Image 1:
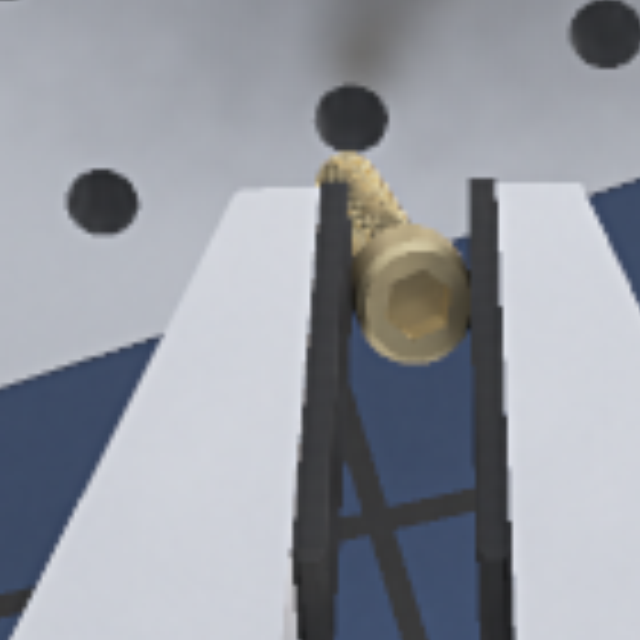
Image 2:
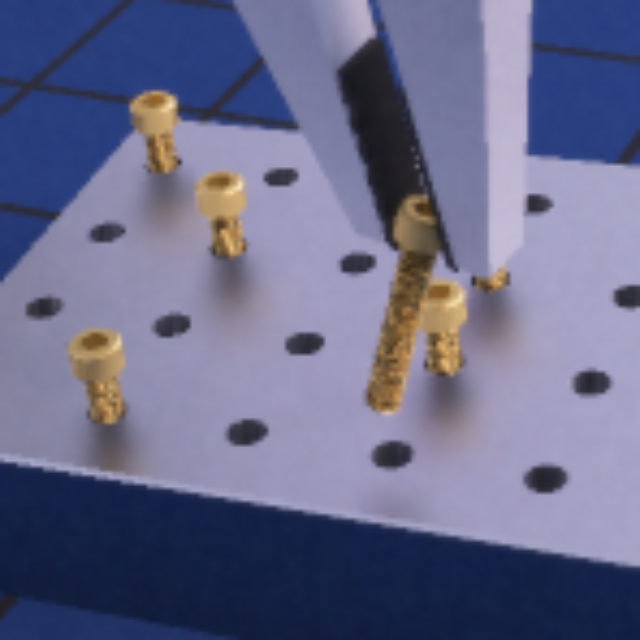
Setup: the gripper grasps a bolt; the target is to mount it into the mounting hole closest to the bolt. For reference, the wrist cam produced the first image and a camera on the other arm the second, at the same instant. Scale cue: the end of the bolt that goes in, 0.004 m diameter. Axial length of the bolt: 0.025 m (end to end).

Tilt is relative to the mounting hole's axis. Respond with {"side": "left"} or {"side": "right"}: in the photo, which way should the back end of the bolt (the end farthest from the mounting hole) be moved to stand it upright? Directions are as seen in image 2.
{"side": "left"}
